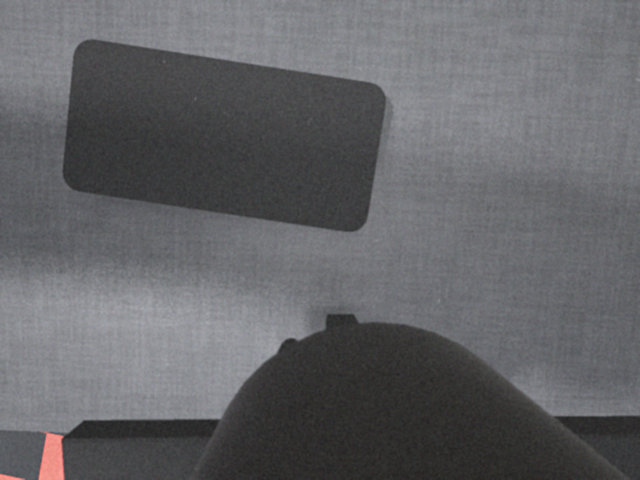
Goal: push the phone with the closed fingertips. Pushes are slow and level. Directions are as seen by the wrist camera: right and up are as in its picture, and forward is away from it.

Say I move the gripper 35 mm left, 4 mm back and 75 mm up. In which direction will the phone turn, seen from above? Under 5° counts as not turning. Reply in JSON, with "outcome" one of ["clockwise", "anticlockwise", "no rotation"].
{"outcome": "anticlockwise"}

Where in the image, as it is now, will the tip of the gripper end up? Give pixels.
(270, 178)

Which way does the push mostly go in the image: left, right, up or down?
up

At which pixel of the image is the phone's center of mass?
(226, 141)

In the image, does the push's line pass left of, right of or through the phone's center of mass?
Right of it
